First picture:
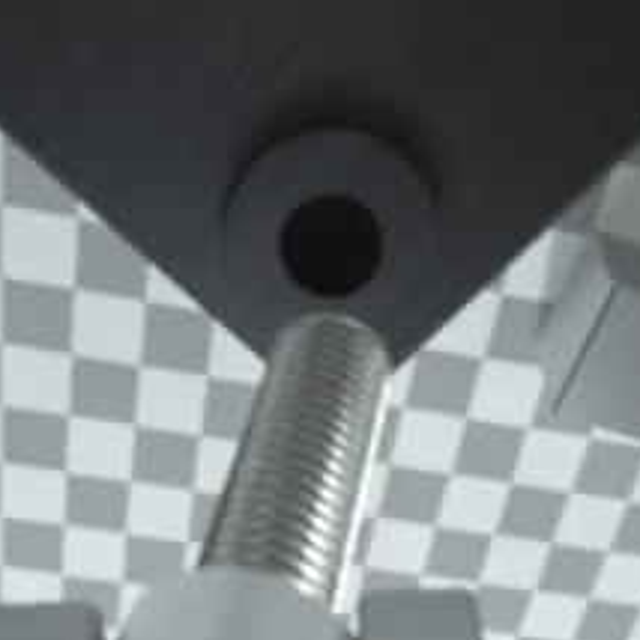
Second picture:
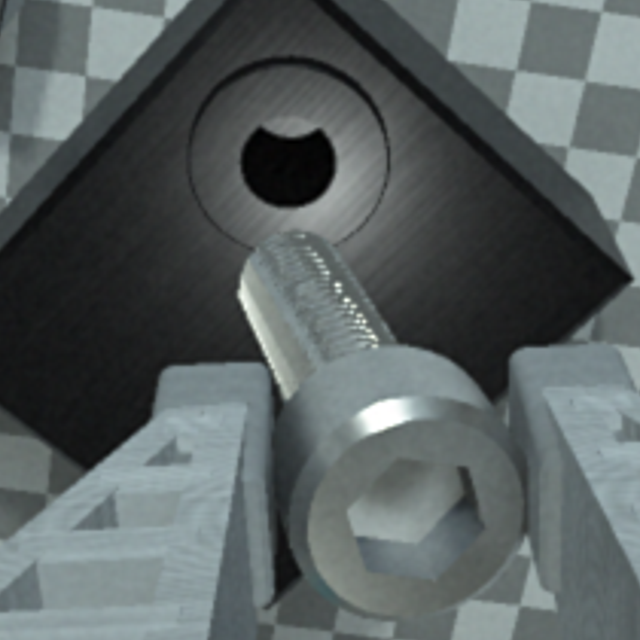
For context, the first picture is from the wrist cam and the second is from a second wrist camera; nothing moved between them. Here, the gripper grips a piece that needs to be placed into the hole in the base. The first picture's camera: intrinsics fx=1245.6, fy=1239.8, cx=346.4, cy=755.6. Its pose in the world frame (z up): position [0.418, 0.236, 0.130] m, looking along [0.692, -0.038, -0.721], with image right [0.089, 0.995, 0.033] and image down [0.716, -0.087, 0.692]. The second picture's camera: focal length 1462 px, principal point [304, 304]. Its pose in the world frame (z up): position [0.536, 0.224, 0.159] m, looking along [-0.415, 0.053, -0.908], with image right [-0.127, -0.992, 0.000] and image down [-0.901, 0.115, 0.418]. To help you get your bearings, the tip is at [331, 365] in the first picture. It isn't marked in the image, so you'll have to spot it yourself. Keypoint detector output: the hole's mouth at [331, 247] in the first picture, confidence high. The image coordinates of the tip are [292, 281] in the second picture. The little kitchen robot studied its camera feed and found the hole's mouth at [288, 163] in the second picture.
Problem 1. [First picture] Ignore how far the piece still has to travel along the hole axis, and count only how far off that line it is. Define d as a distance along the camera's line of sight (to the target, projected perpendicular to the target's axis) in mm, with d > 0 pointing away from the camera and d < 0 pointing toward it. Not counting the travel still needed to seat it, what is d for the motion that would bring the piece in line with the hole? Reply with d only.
1.7

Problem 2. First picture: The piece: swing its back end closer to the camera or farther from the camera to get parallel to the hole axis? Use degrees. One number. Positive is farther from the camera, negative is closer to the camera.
-3.6

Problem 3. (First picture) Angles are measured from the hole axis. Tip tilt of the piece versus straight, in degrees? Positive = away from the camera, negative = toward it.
-3.6°

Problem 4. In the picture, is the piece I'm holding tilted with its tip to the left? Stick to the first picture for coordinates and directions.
No

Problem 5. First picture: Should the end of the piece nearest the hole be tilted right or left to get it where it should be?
left
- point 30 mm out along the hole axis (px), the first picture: [338, 365]
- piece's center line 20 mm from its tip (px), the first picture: [296, 487]
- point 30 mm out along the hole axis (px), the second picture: [285, 255]
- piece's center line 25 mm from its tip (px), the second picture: [339, 370]
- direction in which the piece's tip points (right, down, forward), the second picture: [-0.18, -0.34, 0.92]
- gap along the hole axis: 33.3 mm
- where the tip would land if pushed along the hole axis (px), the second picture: [294, 175]
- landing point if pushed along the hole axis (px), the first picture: [324, 233]

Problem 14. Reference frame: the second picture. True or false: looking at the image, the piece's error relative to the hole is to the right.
True

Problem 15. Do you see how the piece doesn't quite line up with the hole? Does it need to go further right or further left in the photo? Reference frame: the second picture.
It needs to go further left.

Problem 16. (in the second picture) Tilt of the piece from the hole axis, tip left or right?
left

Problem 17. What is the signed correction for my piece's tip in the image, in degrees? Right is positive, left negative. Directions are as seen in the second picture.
10.1°
